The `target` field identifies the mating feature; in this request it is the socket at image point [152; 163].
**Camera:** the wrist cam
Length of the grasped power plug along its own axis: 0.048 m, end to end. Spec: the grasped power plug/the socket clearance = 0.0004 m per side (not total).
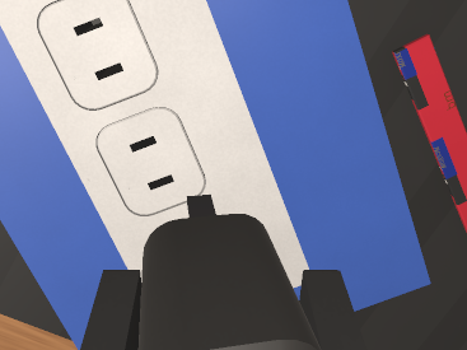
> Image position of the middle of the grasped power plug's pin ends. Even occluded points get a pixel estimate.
(199, 219)
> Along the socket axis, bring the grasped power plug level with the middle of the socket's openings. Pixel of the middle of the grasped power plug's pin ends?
(198, 199)
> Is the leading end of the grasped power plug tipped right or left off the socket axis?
Left
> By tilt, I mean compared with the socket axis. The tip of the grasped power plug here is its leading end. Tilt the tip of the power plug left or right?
Right
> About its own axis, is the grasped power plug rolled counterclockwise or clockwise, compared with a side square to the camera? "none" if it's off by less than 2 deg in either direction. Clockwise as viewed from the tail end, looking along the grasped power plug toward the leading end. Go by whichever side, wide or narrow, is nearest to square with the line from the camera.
Clockwise
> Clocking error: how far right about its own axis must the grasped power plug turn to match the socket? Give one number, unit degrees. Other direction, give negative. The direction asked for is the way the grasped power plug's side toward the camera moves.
-21
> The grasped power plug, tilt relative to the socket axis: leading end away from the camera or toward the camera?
Away
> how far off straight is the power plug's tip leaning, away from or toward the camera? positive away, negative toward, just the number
+4°
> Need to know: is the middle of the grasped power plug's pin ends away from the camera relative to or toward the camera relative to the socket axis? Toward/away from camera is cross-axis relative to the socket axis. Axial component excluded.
Away
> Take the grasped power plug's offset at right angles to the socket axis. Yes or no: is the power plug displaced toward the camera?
No
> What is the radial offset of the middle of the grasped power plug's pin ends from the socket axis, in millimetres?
17 mm
